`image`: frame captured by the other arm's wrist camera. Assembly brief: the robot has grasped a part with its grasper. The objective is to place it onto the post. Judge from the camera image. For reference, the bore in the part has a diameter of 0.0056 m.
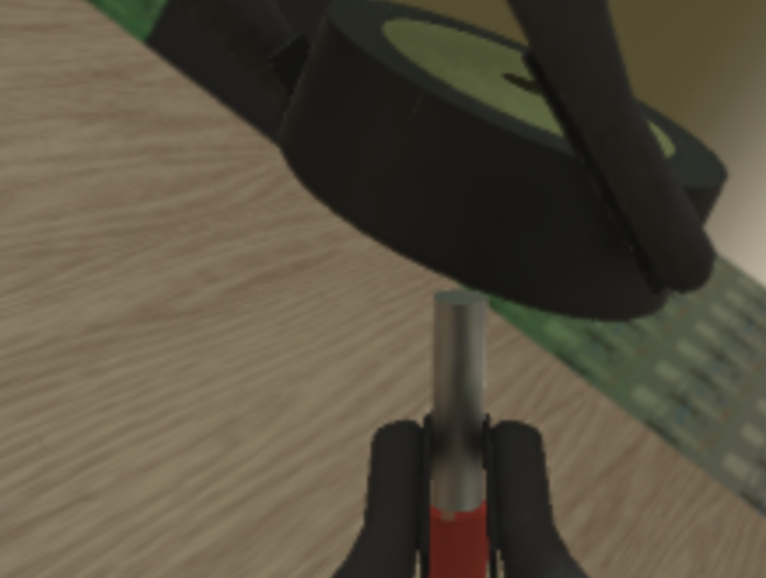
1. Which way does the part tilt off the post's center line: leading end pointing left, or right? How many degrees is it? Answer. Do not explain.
21.2° left

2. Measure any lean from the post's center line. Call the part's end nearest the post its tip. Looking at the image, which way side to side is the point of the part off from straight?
Left

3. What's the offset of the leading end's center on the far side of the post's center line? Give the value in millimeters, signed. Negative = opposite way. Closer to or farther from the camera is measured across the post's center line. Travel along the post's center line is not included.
-1.1

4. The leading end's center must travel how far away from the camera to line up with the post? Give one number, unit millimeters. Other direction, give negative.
1.1

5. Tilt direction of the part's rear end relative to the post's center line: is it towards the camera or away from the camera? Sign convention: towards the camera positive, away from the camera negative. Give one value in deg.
5.2

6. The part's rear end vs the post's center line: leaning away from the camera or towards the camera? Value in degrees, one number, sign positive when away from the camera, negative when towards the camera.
-5.2
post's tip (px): [460, 296]
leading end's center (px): [472, 216]
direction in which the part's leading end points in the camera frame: [-0.38, 0.88, 0.27]
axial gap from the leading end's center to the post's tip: 8.3 mm
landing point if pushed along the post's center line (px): [470, 300]
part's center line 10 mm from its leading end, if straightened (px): [474, 112]
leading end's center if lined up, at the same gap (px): [462, 213]
